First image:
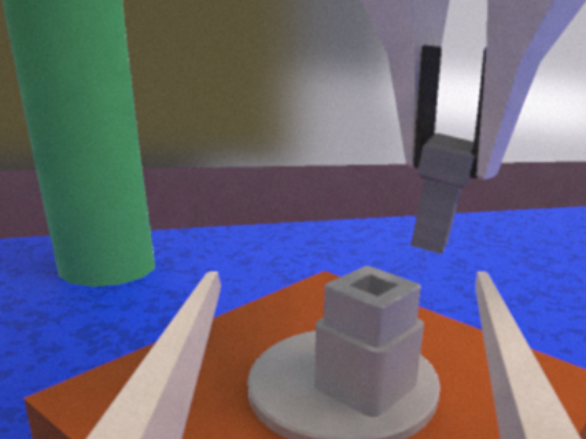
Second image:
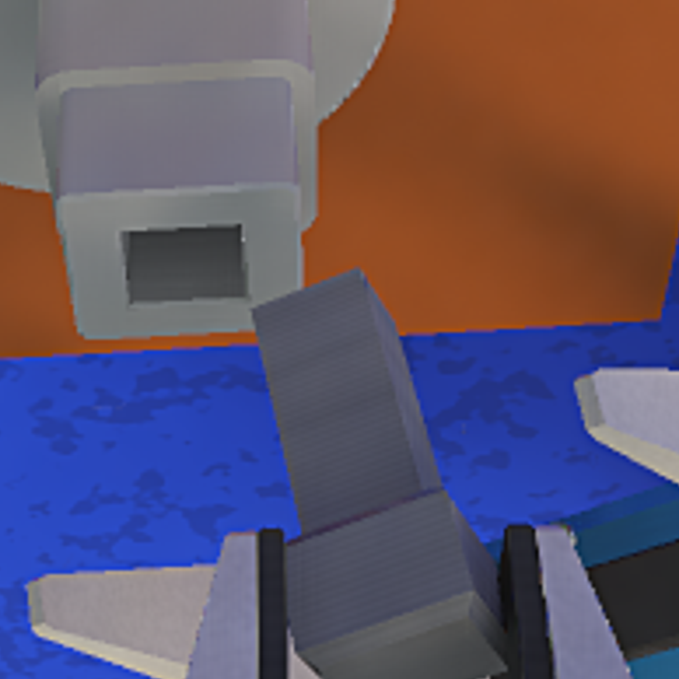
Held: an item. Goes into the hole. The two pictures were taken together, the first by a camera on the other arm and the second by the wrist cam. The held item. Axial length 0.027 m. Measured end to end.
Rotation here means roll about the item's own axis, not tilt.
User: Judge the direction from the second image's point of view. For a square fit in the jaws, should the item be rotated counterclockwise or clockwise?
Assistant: clockwise
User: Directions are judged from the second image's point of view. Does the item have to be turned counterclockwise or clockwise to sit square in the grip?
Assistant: clockwise
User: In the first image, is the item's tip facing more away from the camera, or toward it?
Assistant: away
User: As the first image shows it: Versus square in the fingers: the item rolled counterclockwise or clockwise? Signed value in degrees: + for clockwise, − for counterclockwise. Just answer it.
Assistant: -20
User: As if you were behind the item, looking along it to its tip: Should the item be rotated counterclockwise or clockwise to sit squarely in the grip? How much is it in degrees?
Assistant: clockwise, 20°
